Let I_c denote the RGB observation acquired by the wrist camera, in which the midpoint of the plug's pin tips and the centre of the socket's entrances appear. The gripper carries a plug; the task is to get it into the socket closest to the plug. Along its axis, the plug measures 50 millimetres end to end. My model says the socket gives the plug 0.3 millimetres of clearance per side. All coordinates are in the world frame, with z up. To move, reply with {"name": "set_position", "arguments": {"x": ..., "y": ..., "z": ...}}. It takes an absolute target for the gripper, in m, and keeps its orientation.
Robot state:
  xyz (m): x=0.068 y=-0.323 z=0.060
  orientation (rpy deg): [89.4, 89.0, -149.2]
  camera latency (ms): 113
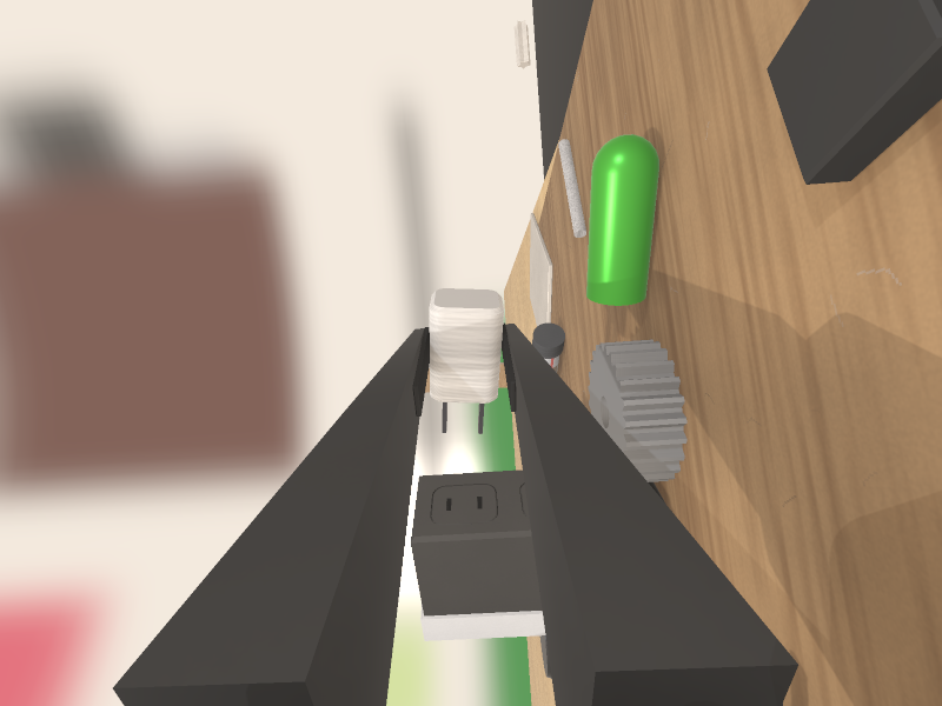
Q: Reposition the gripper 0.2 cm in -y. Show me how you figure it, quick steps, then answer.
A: Now at x=0.068 y=-0.323 z=0.060
Move by x=0.000 y=-0.002 z=0.000
x: 0.068 + 0.000 = 0.068
y: -0.323 - 0.002 = -0.325
z: 0.060 + 0.000 = 0.060
Final answer: {"name": "set_position", "arguments": {"x": 0.068, "y": -0.325, "z": 0.060}}
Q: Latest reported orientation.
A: [89.4, 89.0, -149.2]
